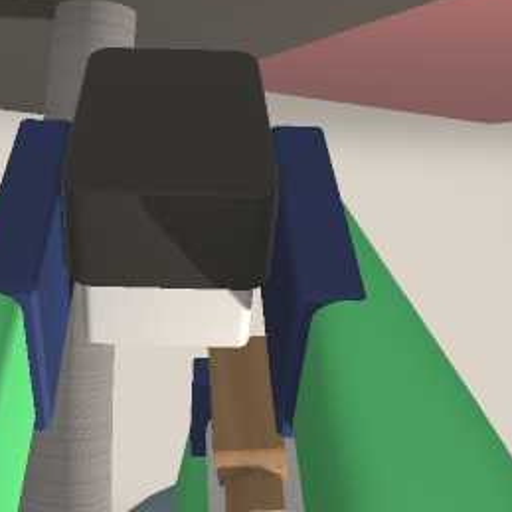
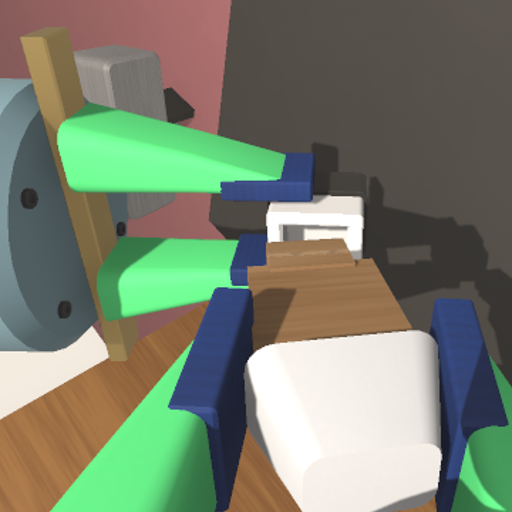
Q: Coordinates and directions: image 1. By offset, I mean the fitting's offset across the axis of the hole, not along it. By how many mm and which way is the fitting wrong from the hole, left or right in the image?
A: 11.5 mm right
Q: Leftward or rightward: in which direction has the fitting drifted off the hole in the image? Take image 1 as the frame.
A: Rightward
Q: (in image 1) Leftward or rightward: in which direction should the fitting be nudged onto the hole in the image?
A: Leftward
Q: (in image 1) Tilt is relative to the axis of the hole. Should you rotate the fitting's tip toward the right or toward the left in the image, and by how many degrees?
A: Toward the right, 6.7°
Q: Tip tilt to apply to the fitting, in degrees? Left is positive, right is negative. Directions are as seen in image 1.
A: -6.7°
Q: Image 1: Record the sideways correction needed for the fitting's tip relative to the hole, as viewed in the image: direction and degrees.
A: Right, 6.7°
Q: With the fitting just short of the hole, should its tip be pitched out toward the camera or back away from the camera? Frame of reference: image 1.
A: Back away from the camera
